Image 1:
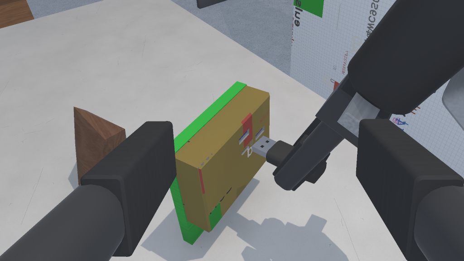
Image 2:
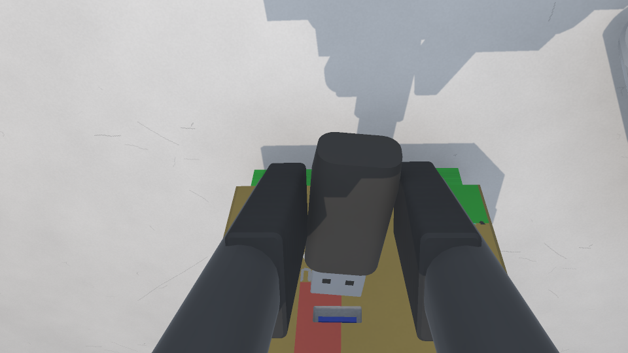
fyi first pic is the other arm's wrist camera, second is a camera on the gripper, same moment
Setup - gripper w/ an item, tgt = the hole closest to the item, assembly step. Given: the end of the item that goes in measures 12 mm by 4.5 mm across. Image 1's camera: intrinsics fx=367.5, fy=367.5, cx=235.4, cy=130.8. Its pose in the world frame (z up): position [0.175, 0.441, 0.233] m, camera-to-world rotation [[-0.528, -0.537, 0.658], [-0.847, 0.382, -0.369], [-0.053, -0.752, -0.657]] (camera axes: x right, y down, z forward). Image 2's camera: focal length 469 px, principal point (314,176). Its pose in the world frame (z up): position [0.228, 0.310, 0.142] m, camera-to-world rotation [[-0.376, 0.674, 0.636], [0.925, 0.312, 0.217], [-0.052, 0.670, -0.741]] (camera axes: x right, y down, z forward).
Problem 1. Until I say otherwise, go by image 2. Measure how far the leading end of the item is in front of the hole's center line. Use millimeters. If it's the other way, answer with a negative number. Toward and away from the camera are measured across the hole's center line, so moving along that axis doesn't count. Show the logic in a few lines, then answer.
Image 2: tip at (335,287), hole at (337,314)
Image 1: tip at (257,143), hole at (244,136)
Let g be the gap along the axis, d the offset away from image 2's camera, and s the offset to the right in image 2
s ≈ -0.1 mm
In image 2 it looks 6.2 mm out along the axis: 0.52 g + 0.85 d = 6.2
In image 1 it looks 9.2 mm out along the axis: 0.91 g + 0.32 d - 0.26 s = 9.2
Solving: g = 9.6 mm, d = 1.4 mm
=> -1.4
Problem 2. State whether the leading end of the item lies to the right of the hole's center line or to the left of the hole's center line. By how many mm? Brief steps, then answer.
Tip at (335,287), hole at (337,314)
Gap along the axis ≈ 9.6 mm
Pushed straight in, it lands at (336,309)
Its miss has a component of 0.3 px to the left
Scale that way ≈ 3.97 px/mm
Offset = 0.3 / 3.97 = 0.1 mm
=> Left, 0.1 mm
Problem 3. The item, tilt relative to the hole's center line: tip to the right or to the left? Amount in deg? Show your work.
Tip at (335,287)
30 mm back along its center line: (350,203)
If it were straight, that would be at (331,198)
The difference has a component of 18.4 px to the right
At about 5.11 px/mm, that's 18.4 / 5.11 = 3.6 mm
Its tail end leans asin(3.6 / 30) = 7° that way, so its tip points to the left
=> Left, 7°
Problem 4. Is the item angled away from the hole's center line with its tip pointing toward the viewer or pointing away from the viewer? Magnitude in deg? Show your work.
If it were straight, the item would be seen about 35° from end-on
It's seen about 33° from end-on
Its tail end leans 35 - 33 = 2° toward the viewer, so its tip points away from the viewer
=> Away, 2°
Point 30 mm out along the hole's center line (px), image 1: (286,153)
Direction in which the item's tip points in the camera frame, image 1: [-0.77, -0.36, 0.53]
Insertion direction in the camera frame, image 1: [-0.84, -0.32, 0.44]
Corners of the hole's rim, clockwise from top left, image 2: (313,305), (361,306), (361,323), (312,322)
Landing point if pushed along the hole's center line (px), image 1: (244,138)
